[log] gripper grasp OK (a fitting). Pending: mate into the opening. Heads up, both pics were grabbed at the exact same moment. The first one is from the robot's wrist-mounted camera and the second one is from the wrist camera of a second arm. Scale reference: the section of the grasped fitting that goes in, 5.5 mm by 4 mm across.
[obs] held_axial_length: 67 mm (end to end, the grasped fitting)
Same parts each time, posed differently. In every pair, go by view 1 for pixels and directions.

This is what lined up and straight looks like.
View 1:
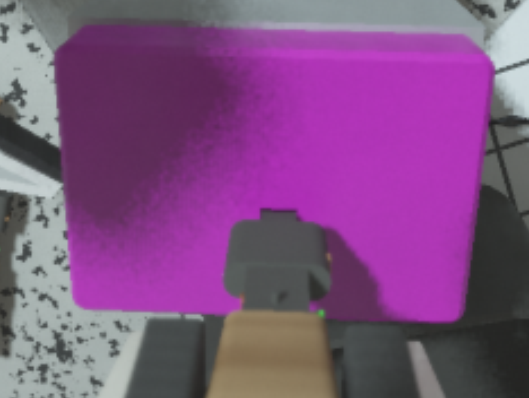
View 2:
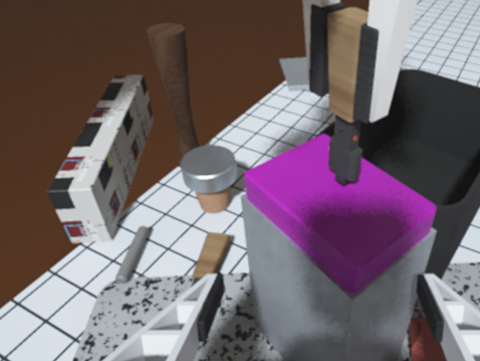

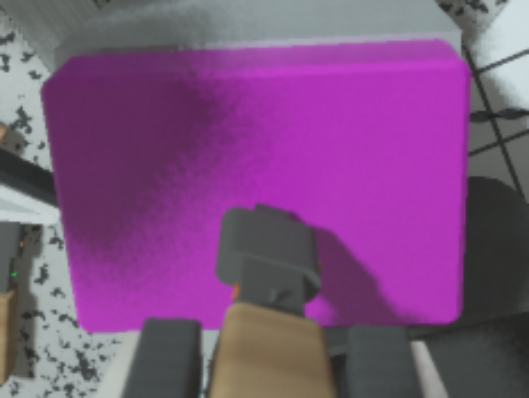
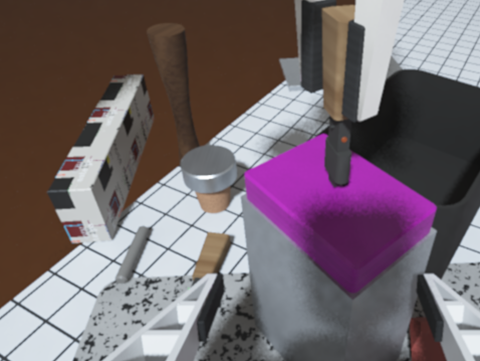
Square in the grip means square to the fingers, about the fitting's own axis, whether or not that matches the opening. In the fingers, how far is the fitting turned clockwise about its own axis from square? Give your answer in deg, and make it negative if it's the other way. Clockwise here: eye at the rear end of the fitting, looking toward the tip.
16
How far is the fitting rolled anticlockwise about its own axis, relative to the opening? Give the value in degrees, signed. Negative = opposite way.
-20
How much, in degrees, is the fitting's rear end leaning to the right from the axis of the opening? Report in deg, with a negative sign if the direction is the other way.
1
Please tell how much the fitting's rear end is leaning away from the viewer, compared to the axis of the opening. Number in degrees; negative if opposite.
2
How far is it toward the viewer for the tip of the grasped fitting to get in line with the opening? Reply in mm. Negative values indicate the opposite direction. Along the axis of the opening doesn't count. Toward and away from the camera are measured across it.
-4.4
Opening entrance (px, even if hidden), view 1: (271, 235)

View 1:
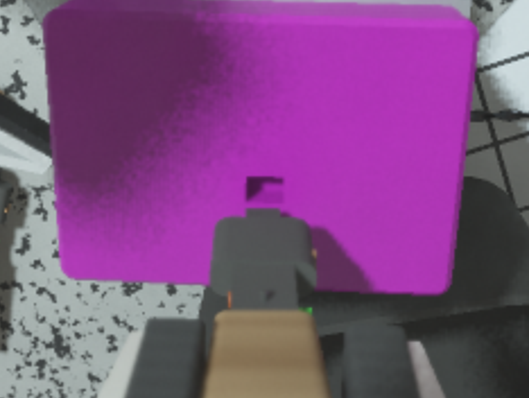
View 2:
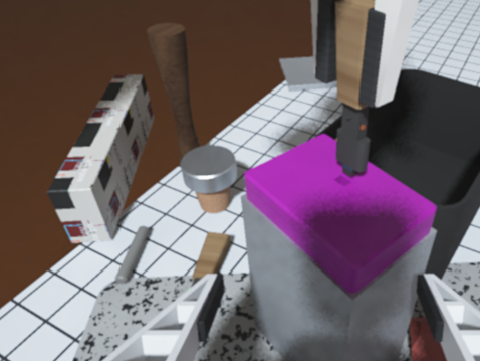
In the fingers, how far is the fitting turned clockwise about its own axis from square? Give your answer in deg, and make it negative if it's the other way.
0
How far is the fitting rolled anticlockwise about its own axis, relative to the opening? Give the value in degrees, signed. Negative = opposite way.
0
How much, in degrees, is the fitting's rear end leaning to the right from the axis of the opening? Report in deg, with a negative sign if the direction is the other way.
3
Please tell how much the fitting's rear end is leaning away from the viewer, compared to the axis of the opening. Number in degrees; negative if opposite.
2
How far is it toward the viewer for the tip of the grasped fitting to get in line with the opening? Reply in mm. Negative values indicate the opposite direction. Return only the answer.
3.9
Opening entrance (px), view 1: (264, 189)
